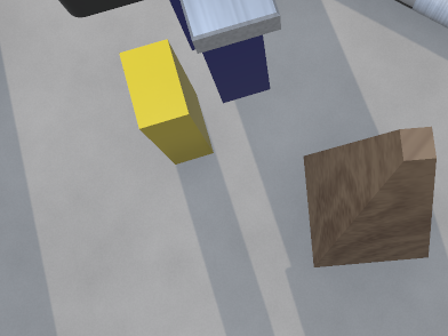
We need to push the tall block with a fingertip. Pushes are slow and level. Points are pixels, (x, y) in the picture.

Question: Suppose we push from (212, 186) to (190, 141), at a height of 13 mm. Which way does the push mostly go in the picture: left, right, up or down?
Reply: up

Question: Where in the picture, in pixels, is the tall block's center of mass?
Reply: (171, 108)

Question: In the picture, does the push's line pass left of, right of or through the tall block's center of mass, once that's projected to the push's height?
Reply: Through it

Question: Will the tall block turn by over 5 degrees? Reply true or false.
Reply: false
